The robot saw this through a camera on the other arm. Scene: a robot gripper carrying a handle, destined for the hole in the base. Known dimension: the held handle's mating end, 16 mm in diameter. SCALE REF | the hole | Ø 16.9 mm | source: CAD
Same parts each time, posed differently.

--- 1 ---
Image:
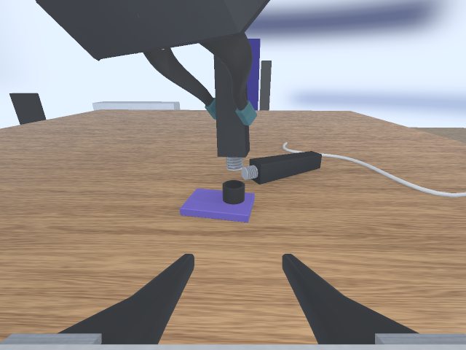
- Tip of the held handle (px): (234, 167)
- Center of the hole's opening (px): (233, 184)

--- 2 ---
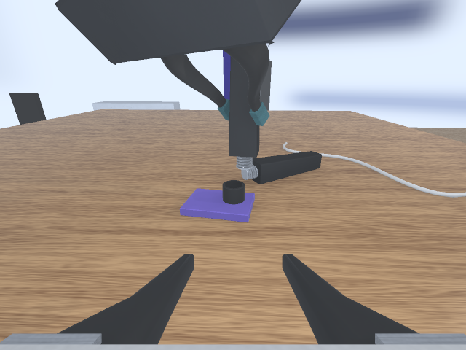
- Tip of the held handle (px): (244, 167)
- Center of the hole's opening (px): (233, 184)

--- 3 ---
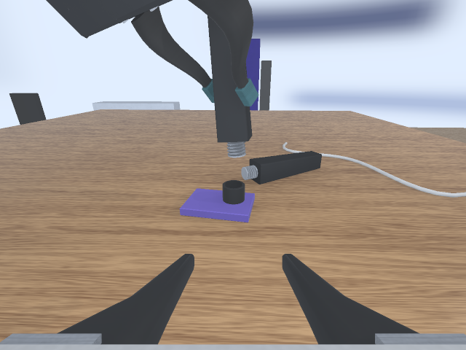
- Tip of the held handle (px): (236, 155)
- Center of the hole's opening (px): (233, 184)

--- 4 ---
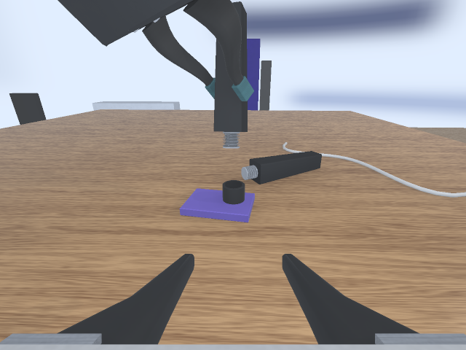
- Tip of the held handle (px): (231, 147)
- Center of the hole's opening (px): (233, 184)

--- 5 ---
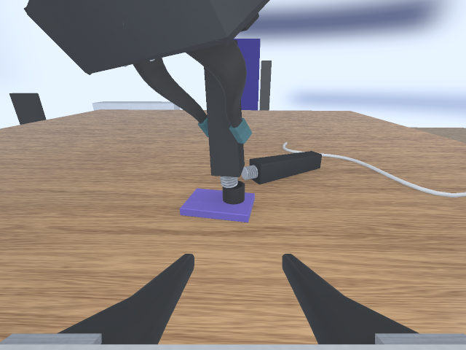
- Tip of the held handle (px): (229, 183)
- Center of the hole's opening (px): (233, 184)

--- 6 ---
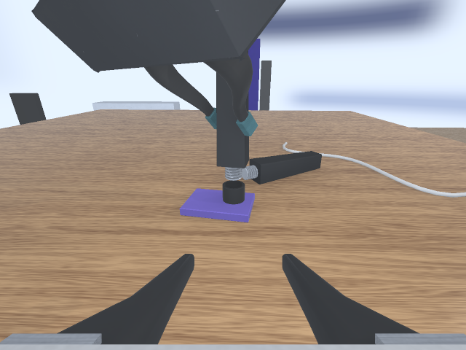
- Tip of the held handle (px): (233, 177)
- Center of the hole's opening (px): (233, 184)

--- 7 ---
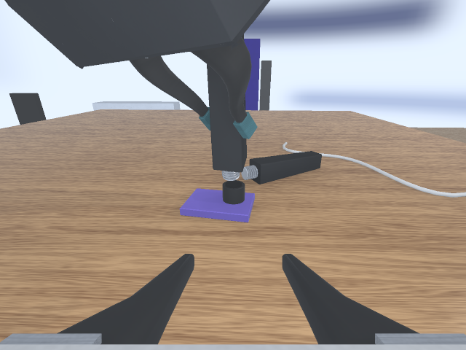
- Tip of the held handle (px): (231, 175)
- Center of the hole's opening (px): (233, 184)

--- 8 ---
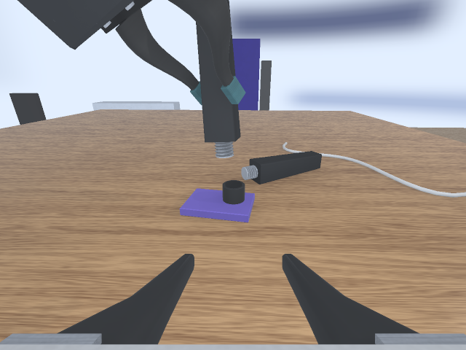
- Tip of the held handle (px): (224, 156)
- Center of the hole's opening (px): (233, 184)
